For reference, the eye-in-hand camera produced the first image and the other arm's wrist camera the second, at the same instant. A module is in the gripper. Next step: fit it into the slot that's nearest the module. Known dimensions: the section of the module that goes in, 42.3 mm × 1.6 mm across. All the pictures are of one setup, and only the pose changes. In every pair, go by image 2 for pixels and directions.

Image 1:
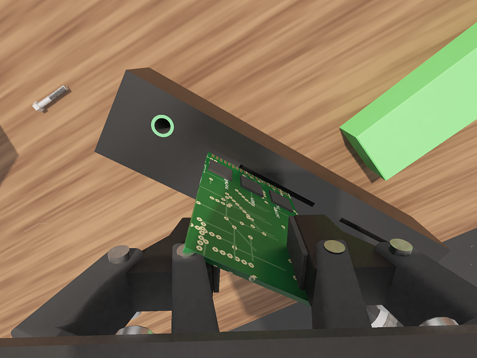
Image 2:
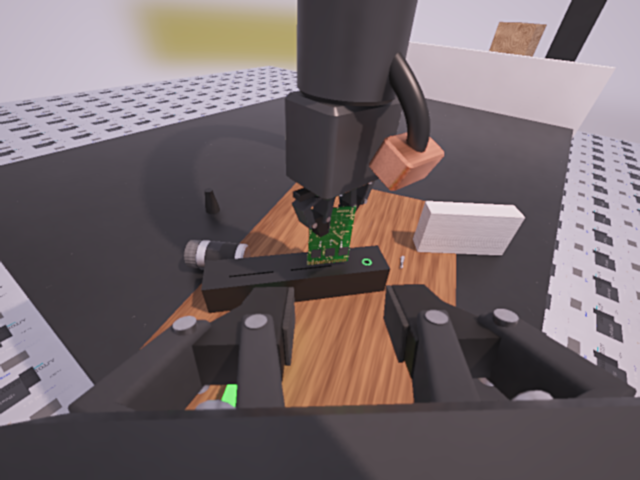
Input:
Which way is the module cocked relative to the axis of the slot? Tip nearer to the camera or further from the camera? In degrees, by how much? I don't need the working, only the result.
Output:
Nearer, 1 deg
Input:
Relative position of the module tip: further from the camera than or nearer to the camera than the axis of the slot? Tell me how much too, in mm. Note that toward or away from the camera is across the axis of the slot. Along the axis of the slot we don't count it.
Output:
Further, 4 mm
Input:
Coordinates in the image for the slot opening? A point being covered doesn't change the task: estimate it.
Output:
[311, 267]

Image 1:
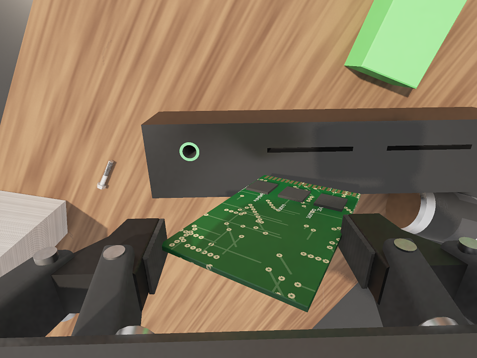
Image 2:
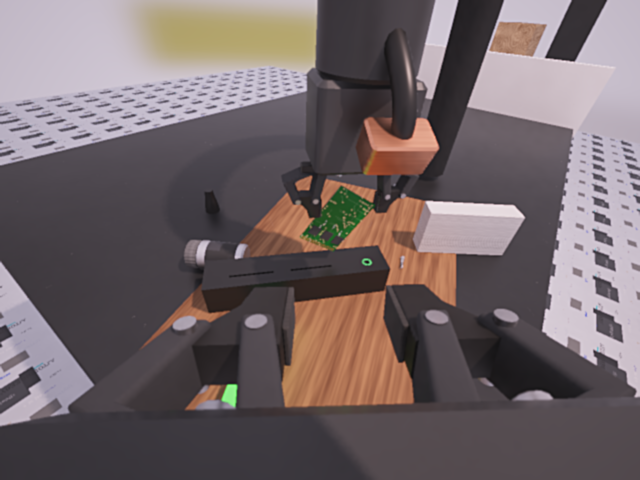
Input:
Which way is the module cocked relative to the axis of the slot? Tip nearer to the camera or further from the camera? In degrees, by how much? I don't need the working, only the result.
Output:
Nearer, 5 deg
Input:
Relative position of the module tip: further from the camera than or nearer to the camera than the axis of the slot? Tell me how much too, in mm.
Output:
Further, 10 mm
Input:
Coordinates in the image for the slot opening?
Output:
[311, 267]

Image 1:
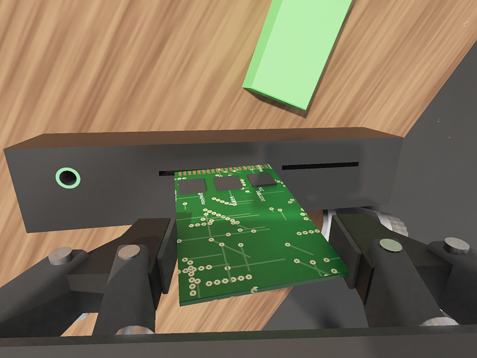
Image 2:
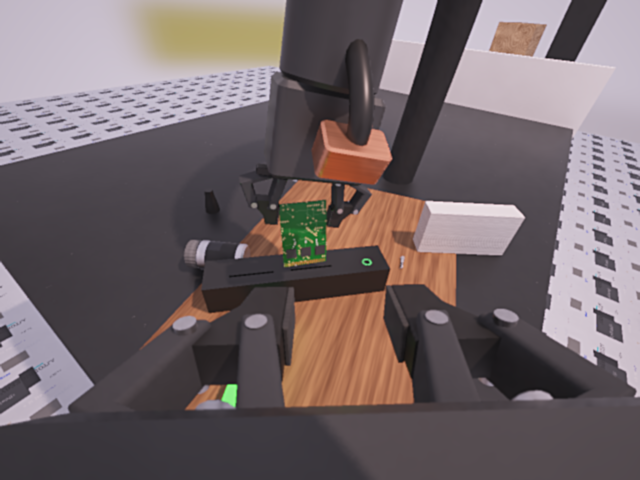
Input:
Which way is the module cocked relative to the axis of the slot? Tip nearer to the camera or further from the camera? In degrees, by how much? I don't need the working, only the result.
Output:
Nearer, 7 deg
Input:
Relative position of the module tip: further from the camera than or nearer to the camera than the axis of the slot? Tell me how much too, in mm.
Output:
Nearer, 5 mm
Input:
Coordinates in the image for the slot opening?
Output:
[311, 267]
